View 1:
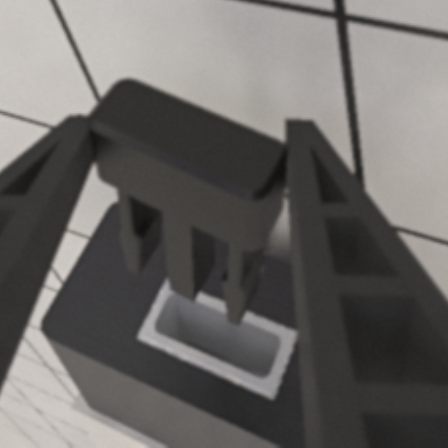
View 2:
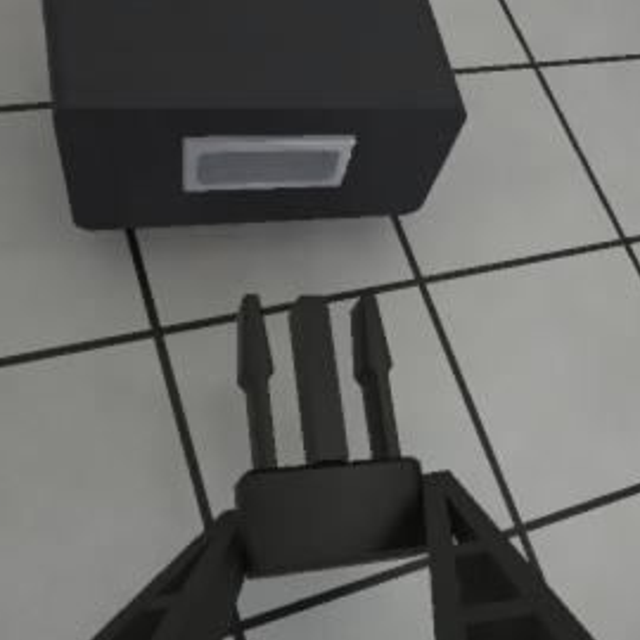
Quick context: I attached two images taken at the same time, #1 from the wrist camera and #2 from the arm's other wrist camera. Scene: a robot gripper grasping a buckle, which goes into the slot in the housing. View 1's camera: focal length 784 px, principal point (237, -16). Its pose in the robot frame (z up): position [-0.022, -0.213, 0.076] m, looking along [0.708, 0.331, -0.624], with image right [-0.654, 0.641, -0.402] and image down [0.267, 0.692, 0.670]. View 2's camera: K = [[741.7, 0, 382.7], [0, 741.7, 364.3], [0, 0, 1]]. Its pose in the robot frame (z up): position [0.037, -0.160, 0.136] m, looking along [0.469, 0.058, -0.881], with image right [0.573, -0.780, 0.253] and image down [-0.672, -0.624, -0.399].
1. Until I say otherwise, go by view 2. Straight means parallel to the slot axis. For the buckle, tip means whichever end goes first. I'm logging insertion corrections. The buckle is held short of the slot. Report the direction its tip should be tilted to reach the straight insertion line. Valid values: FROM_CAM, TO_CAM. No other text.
FROM_CAM

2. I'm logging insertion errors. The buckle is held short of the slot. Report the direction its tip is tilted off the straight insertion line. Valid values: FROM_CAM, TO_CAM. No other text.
TO_CAM

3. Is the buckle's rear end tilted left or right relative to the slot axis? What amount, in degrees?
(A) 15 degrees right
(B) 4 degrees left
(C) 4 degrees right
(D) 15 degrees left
B

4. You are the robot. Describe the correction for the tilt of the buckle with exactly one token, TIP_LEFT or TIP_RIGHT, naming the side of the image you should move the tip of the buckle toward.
TIP_LEFT

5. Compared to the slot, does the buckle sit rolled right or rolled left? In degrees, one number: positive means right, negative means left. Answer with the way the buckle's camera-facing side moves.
+3

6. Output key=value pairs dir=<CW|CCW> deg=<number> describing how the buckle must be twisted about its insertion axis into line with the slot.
dir=CCW deg=3

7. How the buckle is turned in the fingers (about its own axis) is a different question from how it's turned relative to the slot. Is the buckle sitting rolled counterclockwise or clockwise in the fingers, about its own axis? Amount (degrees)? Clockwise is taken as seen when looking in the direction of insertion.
clockwise, 26 degrees

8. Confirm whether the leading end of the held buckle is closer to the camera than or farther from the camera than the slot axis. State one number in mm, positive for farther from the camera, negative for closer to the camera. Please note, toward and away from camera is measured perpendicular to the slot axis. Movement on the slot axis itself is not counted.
-1.8

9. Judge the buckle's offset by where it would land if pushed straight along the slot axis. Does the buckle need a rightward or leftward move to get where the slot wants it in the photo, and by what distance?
Leftward, 1.4 mm
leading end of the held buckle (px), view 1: (192, 278)
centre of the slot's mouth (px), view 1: (217, 333)
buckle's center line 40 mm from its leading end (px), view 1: (187, 143)
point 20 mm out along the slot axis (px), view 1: (207, 292)
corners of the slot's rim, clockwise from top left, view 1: (170, 290), (284, 337), (267, 381), (151, 330)
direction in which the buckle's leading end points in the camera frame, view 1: [-0.02, 0.73, 0.68]
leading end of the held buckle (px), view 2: (306, 304)
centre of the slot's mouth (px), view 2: (269, 167)
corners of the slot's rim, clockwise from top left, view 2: (198, 152), (342, 149), (332, 180), (196, 184)
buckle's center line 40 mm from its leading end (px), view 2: (338, 546)
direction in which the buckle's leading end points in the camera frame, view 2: [-0.15, -0.94, 0.30]
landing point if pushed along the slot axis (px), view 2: (275, 159)
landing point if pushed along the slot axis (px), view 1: (208, 341)

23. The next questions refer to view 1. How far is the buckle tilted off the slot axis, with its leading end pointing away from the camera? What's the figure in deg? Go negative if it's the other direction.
-1
